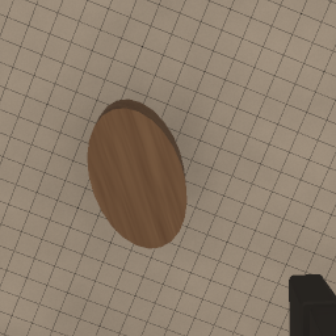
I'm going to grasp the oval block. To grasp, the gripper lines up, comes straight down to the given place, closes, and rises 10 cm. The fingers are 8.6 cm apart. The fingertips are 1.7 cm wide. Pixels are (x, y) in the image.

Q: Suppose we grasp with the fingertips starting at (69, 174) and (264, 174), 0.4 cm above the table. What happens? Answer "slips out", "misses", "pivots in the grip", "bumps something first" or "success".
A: success
